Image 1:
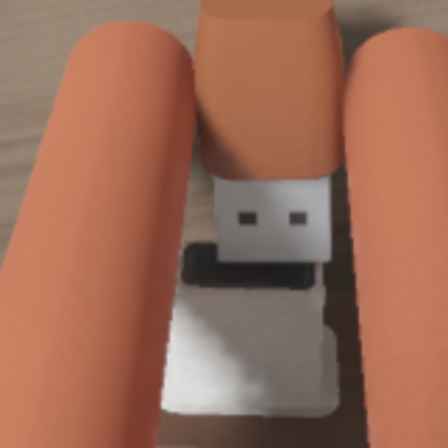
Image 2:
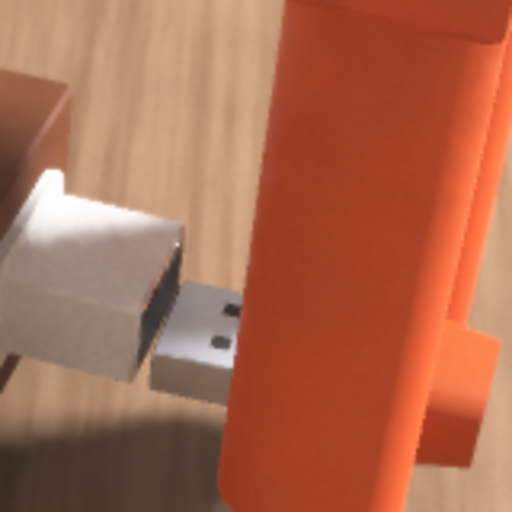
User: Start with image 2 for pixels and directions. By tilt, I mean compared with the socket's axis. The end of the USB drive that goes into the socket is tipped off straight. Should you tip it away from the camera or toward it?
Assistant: away

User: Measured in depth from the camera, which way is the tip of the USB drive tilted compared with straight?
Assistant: Toward the camera

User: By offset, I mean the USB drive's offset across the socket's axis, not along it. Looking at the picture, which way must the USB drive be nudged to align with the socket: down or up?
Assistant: Up

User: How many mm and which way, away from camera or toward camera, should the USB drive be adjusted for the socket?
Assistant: 1.5 mm away from the camera.

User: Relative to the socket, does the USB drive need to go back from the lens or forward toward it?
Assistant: Back from the lens, 1.5 mm.

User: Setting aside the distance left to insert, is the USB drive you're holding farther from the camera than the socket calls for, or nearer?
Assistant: Nearer
